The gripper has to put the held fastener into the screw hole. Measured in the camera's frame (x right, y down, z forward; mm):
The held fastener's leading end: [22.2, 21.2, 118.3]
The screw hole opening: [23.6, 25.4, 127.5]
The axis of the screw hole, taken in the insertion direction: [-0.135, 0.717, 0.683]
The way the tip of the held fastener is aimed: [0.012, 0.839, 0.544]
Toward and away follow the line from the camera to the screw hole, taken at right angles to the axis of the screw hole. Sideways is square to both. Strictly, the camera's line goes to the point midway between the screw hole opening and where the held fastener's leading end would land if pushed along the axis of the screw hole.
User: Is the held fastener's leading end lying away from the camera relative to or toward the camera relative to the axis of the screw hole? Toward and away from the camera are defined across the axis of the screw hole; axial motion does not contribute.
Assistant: Toward
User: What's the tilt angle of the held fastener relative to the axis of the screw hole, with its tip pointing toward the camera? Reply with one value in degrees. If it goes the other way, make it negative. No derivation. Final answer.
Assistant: 5.9
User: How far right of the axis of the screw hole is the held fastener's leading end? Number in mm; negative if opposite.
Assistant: -0.8
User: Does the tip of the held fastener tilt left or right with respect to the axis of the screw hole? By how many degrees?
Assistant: Right, 12.2 degrees
